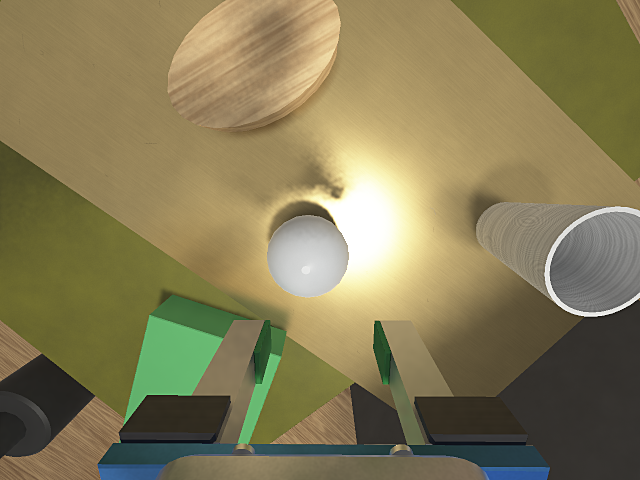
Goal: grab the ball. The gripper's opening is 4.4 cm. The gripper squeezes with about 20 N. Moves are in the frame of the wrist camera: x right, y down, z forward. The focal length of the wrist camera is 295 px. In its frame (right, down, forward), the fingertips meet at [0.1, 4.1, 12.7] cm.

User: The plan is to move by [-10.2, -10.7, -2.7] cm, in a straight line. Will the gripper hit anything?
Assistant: No.

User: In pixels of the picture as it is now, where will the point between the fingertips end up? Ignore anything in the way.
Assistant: [23, 44]
